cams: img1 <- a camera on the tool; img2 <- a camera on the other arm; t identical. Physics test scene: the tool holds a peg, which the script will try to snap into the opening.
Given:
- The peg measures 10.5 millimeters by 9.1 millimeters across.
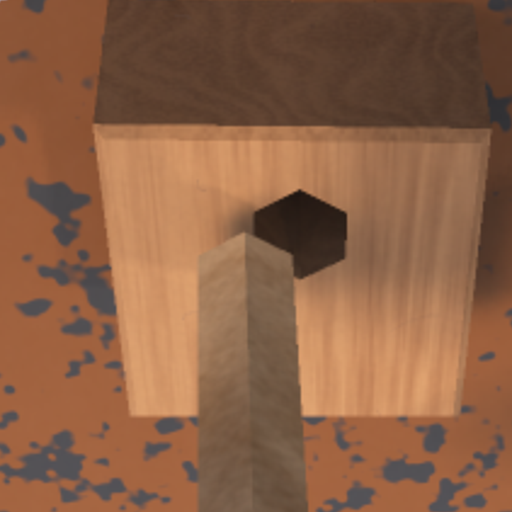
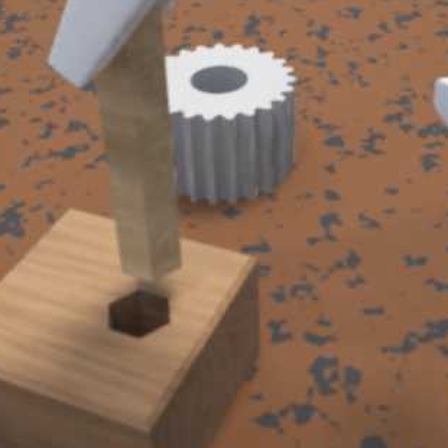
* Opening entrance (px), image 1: (300, 235)
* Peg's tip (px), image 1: (246, 278)
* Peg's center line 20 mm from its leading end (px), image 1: (250, 414)
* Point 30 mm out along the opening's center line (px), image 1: (303, 444)
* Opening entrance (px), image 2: (139, 313)
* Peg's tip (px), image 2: (151, 258)
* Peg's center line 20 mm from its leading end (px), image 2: (140, 151)
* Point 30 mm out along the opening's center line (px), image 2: (116, 148)
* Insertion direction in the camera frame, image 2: [0.04, 0.81, 0.59]
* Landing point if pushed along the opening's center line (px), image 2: (155, 290)
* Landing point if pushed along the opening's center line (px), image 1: (247, 235)
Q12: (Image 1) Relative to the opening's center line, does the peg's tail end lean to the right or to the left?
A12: Right
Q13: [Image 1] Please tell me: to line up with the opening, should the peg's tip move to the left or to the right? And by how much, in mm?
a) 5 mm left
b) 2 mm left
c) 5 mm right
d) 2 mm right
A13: c
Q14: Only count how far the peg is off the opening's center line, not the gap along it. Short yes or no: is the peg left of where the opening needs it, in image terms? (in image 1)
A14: Yes
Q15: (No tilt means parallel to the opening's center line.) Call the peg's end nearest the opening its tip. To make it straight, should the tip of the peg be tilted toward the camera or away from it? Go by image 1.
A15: The tip should be tilted 2° toward the camera.
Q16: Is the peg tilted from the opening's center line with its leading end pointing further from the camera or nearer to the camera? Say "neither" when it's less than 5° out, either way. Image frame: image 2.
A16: neither
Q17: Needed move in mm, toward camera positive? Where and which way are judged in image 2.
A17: 5 mm
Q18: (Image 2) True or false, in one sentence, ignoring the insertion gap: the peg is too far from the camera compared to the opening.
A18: True, it is too far from the camera.
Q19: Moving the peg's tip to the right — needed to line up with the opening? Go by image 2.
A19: No
